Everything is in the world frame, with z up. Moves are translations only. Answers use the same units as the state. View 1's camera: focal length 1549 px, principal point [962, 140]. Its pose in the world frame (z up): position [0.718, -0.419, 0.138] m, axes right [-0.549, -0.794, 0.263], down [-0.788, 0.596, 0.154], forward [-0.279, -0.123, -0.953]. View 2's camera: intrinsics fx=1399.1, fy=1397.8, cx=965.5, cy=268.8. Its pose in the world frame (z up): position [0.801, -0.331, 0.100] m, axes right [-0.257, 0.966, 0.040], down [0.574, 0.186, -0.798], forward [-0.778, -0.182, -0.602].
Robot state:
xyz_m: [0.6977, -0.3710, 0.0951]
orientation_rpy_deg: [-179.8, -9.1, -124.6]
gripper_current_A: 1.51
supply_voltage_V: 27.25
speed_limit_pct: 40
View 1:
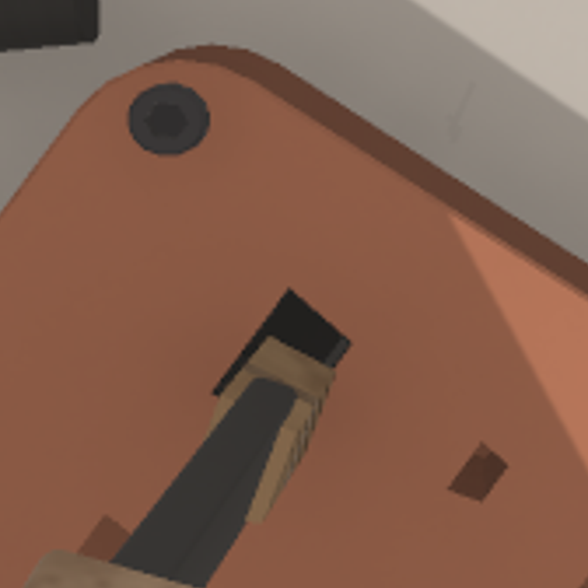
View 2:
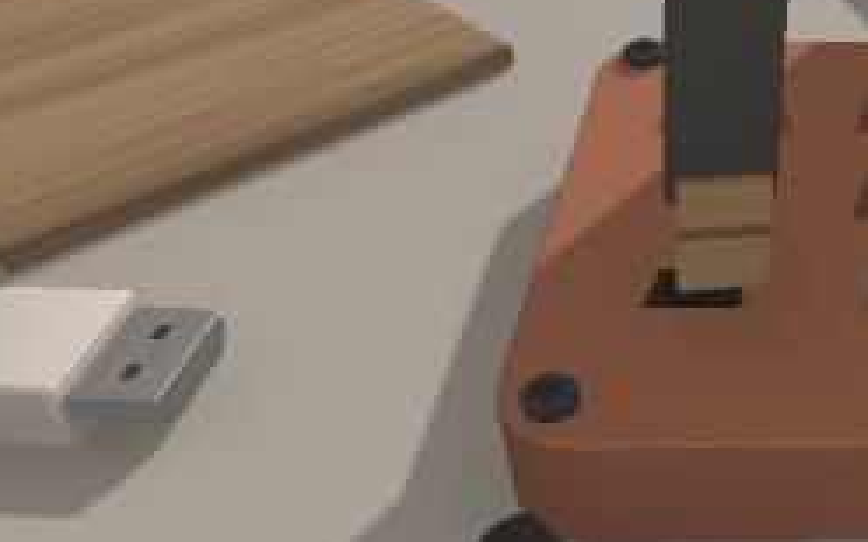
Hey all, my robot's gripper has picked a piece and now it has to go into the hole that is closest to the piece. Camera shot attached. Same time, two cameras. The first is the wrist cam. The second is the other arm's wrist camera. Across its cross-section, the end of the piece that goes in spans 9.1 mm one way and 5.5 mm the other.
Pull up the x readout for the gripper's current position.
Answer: 0.6977

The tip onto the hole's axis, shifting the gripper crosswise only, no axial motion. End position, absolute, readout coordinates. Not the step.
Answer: [0.6998, -0.3724, 0.0951]
